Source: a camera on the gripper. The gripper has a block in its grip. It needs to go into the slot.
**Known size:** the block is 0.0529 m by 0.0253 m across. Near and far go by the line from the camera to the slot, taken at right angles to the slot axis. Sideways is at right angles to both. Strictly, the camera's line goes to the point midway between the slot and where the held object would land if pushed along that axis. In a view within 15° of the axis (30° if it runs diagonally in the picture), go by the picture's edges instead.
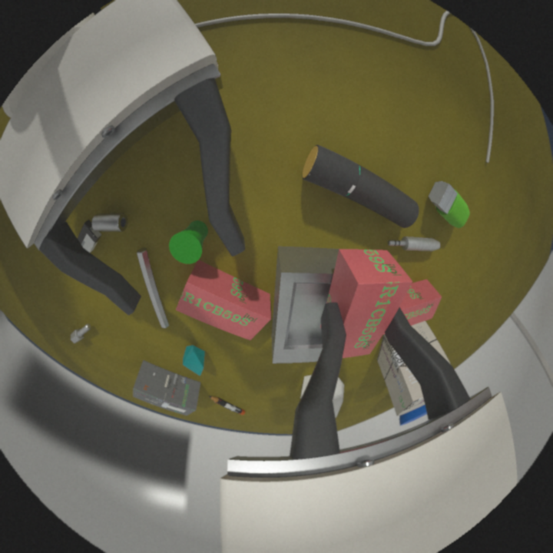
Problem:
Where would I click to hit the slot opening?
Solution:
(313, 321)

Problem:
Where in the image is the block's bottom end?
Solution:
(351, 293)

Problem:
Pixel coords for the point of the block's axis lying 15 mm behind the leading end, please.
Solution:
(360, 314)

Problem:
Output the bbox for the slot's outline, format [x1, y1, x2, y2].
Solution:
[286, 285, 346, 347]

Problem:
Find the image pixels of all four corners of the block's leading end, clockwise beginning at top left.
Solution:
(338, 248), (386, 250), (358, 322), (320, 326)

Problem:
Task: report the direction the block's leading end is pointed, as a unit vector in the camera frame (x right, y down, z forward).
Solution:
[-0.03, -0.62, 0.78]

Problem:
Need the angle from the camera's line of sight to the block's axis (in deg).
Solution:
48.6

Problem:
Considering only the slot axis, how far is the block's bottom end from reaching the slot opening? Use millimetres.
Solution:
2.6 mm

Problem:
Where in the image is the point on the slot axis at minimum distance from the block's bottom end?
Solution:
(314, 325)

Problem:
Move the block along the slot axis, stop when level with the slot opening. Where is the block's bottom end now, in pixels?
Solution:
(349, 289)

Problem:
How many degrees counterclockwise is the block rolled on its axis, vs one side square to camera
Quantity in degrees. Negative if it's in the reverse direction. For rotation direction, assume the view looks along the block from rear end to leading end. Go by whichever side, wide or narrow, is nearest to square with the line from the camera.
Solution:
-32.8

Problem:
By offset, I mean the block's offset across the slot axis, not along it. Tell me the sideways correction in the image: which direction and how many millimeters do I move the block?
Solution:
Left, 25.4 mm

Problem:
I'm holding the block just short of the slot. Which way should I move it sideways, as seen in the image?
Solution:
Left.

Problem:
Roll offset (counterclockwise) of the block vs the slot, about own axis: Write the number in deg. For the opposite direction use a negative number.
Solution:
2.8

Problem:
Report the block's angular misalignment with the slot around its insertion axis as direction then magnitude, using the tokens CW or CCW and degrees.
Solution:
CCW 2.8

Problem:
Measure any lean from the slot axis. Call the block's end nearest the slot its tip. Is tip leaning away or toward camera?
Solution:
toward

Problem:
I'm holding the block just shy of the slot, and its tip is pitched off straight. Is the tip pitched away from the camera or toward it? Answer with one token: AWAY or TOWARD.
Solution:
TOWARD

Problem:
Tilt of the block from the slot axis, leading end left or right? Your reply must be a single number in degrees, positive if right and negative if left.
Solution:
1.1

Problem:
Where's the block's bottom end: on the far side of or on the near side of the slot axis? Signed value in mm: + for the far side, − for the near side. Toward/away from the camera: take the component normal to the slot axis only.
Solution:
-14.5

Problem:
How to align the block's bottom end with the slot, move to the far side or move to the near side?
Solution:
Far side
